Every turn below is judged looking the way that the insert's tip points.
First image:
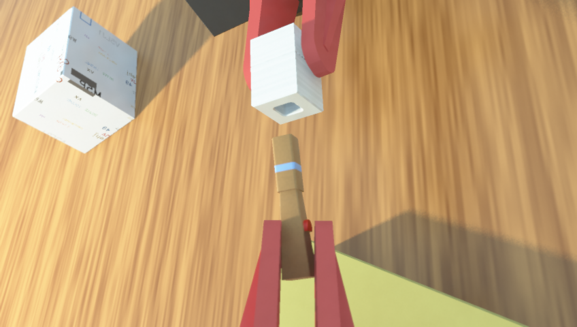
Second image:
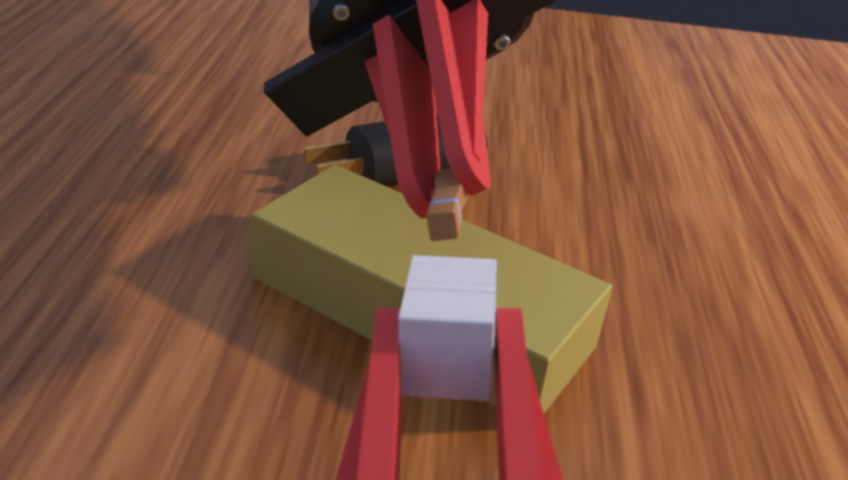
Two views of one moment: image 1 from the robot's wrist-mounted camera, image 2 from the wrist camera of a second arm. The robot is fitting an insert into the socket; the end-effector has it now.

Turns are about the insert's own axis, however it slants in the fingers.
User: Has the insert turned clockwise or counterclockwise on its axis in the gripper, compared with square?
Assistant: Counterclockwise
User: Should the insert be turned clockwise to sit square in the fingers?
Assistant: Yes
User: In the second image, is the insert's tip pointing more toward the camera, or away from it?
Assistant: Toward
